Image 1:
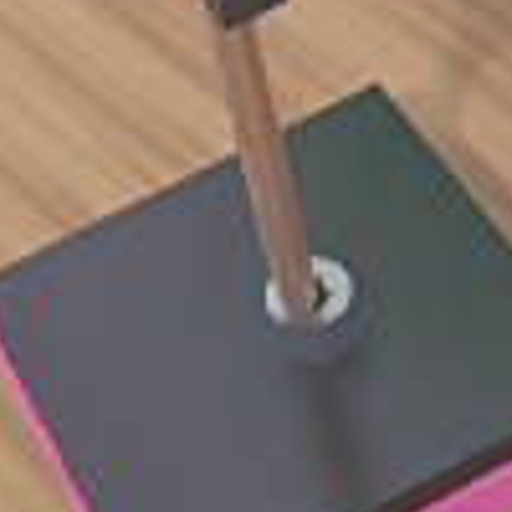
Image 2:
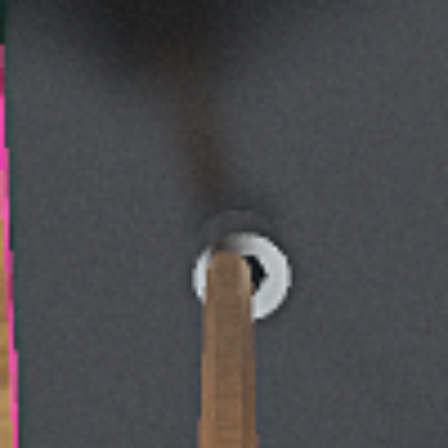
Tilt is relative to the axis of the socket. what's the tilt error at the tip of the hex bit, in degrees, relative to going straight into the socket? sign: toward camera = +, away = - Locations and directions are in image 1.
-3°
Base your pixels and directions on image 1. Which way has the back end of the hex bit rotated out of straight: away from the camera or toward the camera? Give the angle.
Toward the camera, 3°
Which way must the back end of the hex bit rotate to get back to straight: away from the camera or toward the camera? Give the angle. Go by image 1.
Away from the camera, 3°
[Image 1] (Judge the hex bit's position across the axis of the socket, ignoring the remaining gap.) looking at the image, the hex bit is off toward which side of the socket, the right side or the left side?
the left side
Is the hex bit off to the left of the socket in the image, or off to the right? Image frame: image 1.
It's off to the left.
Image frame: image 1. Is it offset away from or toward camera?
Toward
